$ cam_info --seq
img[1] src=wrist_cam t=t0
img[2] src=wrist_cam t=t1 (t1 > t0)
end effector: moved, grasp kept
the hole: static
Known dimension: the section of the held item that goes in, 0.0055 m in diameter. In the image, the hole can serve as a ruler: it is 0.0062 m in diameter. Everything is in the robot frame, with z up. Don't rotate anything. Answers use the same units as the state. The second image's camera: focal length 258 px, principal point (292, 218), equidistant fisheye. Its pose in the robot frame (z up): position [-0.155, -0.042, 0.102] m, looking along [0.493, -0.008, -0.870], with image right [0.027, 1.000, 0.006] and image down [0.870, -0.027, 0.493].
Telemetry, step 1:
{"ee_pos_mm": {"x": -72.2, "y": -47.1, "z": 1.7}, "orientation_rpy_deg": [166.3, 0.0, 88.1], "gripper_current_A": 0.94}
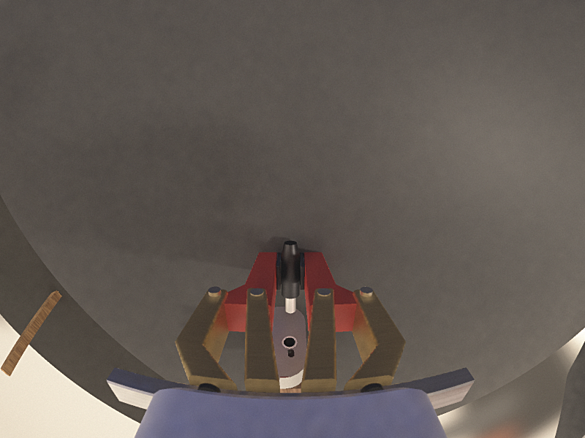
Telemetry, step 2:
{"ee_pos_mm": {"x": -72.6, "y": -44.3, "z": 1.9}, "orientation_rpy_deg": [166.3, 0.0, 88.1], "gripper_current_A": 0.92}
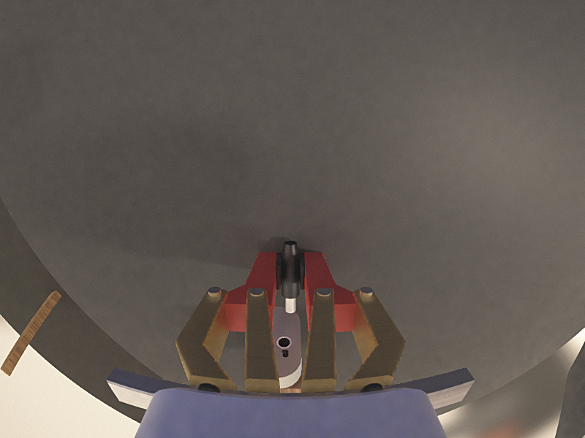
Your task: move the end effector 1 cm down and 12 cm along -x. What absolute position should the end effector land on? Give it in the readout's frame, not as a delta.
{"x": -192.6, "y": -44.3, "z": -8.1}
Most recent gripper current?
0.92 A
